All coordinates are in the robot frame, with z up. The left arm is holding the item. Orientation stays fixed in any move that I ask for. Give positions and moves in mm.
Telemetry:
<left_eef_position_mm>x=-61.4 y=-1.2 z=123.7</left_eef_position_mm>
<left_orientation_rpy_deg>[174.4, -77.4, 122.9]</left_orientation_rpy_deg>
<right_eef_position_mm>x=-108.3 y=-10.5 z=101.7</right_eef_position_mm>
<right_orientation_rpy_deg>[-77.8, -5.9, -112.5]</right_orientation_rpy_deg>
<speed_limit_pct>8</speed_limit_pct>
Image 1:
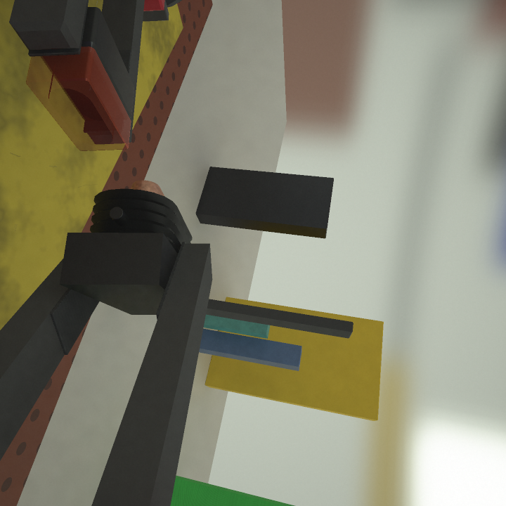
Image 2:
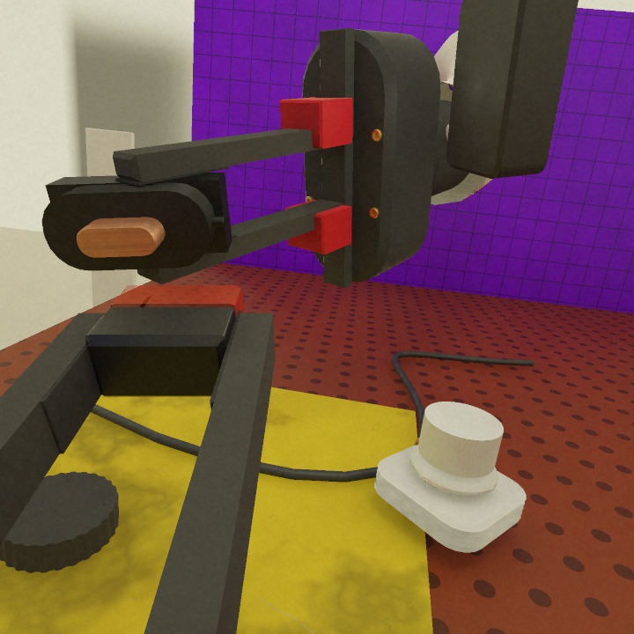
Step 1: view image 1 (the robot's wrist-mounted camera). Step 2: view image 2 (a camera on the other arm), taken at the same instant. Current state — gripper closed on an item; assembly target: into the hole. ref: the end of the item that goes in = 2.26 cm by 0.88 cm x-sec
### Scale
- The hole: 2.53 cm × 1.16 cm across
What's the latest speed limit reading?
8%

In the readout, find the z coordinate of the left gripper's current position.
123.7

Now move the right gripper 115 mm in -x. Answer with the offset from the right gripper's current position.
x=-115.0 y=0.0 z=0.0
